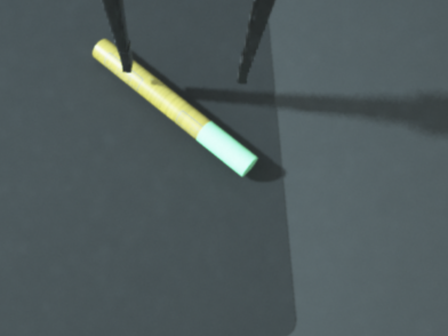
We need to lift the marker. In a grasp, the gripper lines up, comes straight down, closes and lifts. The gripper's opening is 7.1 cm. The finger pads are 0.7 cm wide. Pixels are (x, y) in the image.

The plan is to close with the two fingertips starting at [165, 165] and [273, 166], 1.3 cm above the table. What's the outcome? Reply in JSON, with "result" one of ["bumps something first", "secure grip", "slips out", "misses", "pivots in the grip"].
{"result": "slips out"}
